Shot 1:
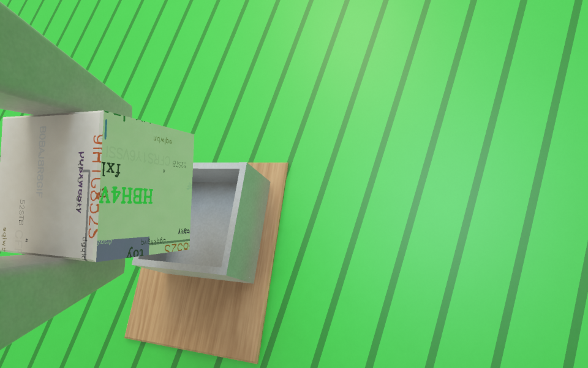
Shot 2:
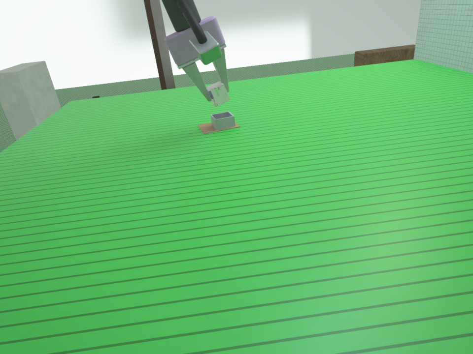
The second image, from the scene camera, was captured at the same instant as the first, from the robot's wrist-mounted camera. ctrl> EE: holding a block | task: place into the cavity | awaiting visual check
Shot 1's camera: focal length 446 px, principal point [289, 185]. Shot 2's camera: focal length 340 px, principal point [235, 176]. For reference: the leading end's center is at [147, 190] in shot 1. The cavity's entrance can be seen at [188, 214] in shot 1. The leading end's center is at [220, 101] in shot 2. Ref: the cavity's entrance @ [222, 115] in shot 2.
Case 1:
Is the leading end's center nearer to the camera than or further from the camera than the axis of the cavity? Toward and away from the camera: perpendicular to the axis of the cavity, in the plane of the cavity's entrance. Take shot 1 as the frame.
nearer

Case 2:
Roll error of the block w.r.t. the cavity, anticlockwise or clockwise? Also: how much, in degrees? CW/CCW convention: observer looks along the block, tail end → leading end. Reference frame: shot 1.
0.0°

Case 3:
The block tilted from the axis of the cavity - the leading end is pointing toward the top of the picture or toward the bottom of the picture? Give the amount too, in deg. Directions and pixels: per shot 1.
up, 15.3°

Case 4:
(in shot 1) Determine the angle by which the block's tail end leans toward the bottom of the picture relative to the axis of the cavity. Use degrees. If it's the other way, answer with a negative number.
15.3

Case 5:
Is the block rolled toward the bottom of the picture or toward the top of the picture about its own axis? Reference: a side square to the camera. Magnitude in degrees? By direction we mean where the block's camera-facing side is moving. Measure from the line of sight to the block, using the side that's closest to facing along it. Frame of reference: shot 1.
up, 1.5°
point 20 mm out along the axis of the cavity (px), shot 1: [152, 197]
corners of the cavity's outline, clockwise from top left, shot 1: [160, 168], [239, 168], [221, 267], [138, 258]
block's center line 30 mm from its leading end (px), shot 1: [58, 185]
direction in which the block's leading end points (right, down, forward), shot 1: [0.39, 0.05, 0.92]
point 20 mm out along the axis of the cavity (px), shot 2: [221, 105]
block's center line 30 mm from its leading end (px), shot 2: [214, 87]
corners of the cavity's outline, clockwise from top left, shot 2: [211, 114], [228, 111], [232, 116], [215, 119]
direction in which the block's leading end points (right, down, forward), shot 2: [0.36, 0.79, 0.50]
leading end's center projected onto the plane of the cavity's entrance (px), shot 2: [222, 116]
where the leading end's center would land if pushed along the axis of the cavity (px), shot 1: [200, 216]
